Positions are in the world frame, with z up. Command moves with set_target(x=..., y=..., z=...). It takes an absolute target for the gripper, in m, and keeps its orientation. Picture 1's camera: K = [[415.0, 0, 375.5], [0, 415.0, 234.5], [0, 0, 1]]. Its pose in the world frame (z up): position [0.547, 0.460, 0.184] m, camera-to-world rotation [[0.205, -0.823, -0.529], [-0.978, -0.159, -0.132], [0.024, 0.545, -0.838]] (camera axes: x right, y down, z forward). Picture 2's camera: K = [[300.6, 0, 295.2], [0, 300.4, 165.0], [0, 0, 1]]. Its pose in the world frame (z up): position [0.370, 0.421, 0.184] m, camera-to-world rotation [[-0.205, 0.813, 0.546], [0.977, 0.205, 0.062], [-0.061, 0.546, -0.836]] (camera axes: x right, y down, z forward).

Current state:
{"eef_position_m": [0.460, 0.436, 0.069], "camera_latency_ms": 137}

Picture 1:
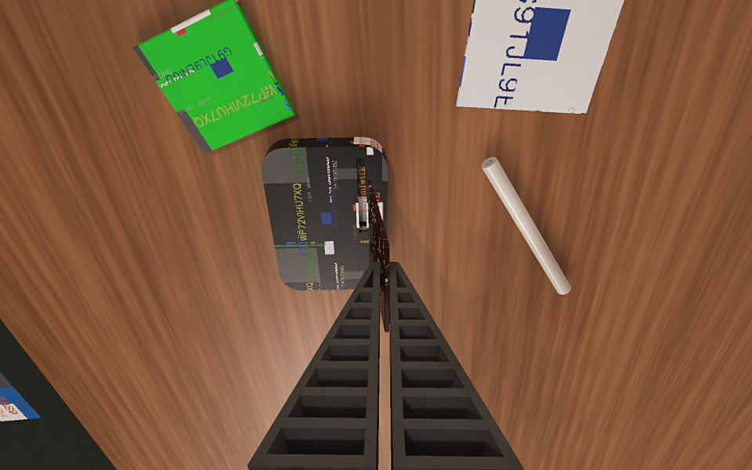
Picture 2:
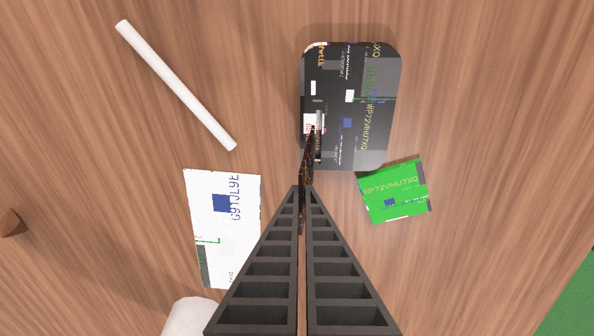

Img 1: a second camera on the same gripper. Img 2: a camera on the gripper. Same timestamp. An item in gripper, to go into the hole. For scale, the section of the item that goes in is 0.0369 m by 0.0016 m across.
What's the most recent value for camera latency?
137 ms

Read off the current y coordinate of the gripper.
0.436 m

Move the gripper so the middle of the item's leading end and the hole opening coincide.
set_target(x=0.460, y=0.439, z=0.049)
